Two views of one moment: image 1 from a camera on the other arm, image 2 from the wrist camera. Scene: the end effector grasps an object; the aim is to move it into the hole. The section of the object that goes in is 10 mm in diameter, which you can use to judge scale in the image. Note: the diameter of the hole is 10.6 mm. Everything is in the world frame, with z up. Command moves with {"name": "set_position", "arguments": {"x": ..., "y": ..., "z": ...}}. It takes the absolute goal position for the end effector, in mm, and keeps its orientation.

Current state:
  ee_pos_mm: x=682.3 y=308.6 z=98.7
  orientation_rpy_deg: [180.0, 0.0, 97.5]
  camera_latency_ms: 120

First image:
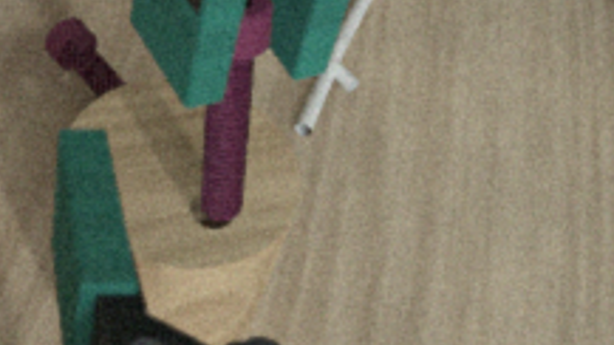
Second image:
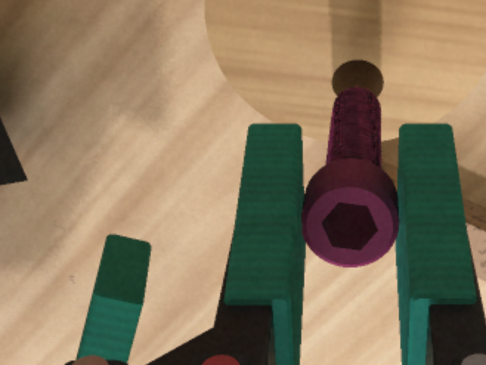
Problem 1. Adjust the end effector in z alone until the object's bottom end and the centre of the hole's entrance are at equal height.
{"name": "set_position", "arguments": {"x": 682.3, "y": 308.6, "z": 93.4}}
